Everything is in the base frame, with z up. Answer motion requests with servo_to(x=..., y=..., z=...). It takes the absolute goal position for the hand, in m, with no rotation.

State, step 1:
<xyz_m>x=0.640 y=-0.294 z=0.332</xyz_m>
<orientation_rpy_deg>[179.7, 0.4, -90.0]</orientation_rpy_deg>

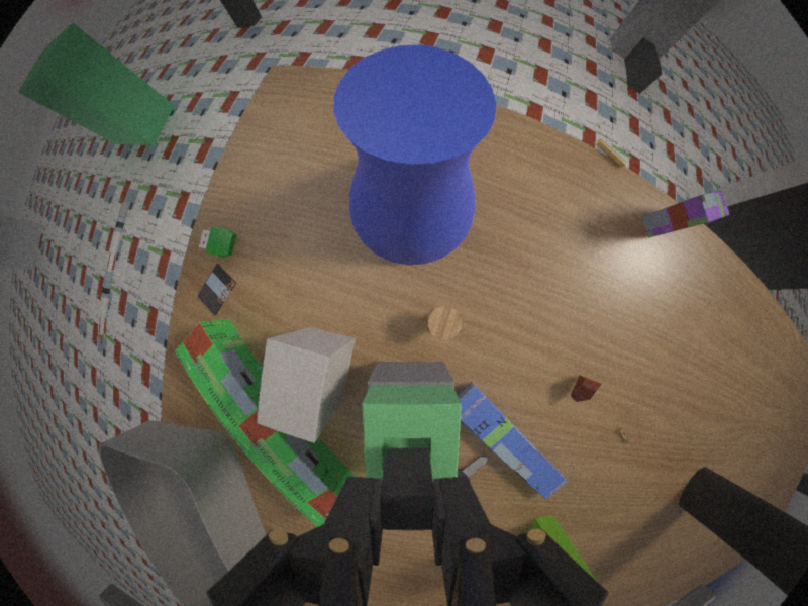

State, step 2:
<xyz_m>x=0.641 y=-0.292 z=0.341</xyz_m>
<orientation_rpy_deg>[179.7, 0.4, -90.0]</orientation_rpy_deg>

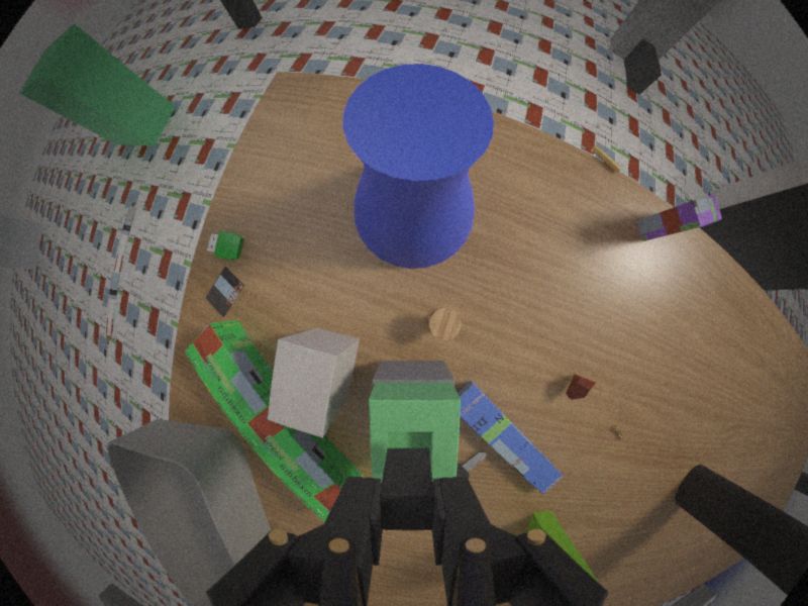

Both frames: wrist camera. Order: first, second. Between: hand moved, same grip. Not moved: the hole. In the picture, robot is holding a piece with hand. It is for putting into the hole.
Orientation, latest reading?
[179.7, 0.4, -90.0]
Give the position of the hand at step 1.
x=0.640 y=-0.294 z=0.332
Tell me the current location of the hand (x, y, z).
x=0.641 y=-0.292 z=0.341
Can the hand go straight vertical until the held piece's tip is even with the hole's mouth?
servo_to(x=0.641, y=-0.292, z=0.329)
